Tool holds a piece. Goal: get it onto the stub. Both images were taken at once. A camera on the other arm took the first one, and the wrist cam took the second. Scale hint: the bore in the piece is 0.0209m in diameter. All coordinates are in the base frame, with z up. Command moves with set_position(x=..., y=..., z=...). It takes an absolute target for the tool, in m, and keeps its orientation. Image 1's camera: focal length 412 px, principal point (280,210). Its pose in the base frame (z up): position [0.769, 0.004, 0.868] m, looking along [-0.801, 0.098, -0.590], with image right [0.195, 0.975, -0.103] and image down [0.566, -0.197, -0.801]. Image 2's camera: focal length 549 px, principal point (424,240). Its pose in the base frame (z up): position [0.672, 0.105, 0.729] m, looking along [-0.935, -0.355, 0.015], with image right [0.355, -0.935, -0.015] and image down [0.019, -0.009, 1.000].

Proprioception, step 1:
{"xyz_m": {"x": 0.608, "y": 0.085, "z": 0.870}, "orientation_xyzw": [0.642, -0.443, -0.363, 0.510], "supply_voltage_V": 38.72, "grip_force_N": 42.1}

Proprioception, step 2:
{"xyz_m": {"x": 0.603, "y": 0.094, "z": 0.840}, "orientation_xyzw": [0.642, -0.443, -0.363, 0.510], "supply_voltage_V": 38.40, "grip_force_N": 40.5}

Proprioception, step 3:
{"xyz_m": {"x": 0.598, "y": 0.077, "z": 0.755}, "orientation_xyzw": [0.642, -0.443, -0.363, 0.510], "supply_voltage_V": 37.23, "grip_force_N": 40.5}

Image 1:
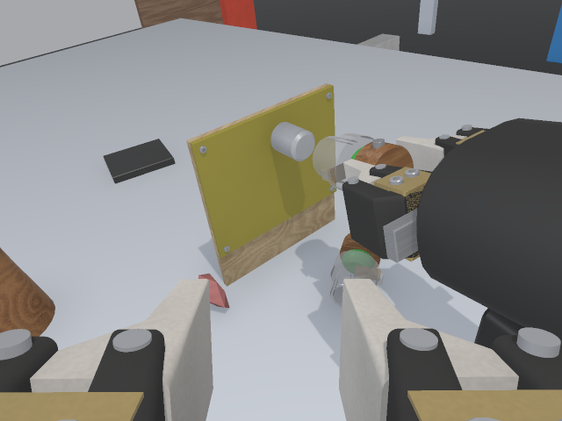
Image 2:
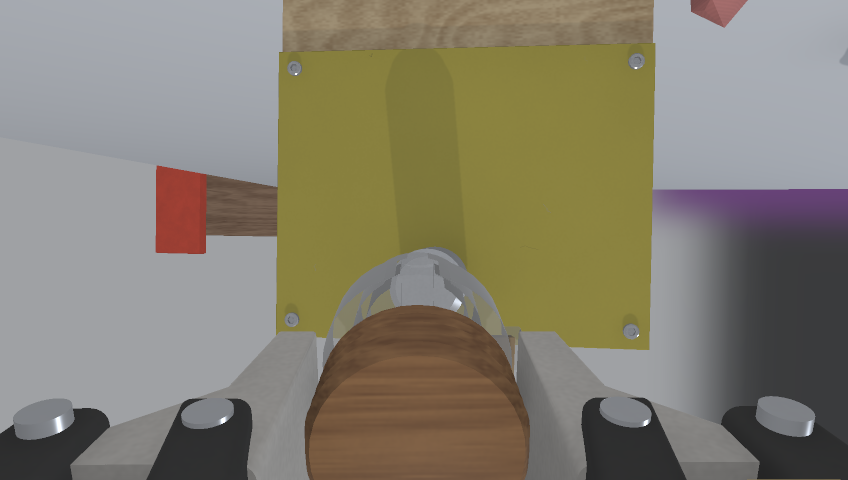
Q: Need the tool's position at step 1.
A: {"x": 0.608, "y": 0.085, "z": 0.870}
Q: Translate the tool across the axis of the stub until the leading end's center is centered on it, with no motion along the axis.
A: set_position(x=0.598, y=0.078, z=0.753)
